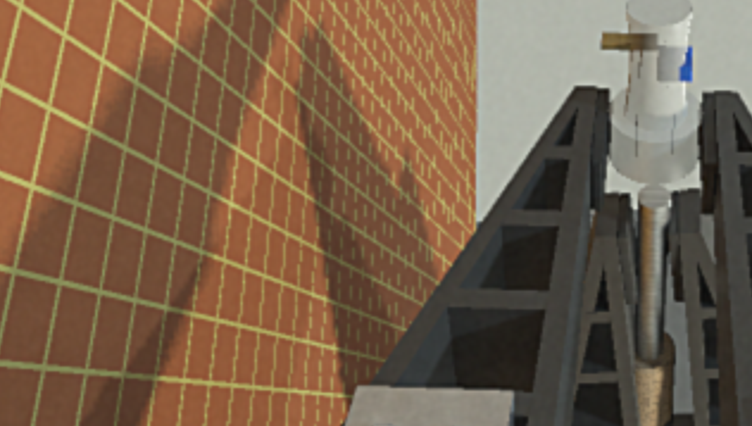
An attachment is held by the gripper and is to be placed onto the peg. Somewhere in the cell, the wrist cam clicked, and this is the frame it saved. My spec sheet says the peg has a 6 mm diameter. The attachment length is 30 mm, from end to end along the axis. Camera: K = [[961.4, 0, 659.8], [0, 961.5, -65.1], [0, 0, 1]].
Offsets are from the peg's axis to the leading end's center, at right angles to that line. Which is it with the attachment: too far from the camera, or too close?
Too close to the camera, 2.7 mm.

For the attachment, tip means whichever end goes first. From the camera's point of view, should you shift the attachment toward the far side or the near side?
The far side
